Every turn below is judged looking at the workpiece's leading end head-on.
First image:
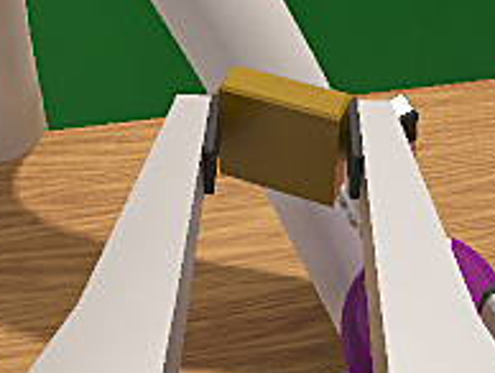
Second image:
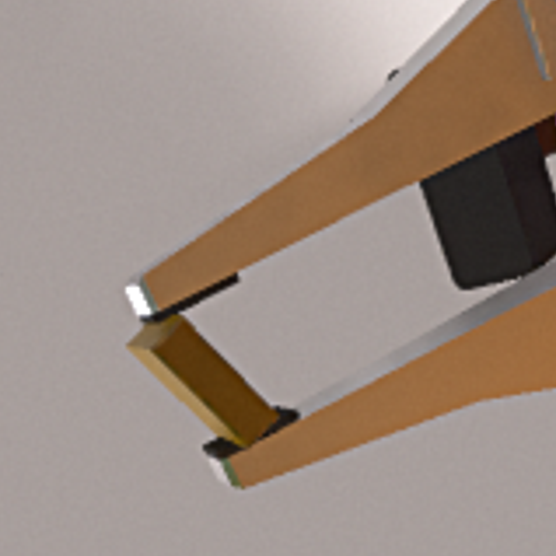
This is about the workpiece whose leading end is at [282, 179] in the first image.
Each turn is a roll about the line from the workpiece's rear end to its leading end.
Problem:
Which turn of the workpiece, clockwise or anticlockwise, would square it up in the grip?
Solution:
Clockwise
